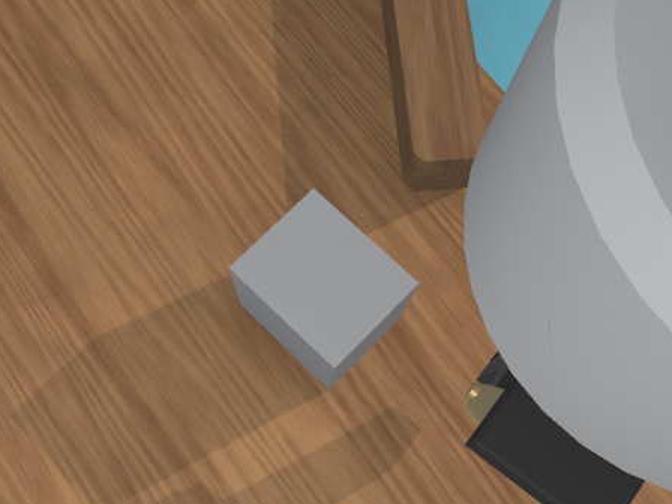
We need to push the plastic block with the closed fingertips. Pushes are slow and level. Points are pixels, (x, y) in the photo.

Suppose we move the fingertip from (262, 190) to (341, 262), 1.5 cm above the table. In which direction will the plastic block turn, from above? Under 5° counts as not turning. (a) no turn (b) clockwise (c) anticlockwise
b
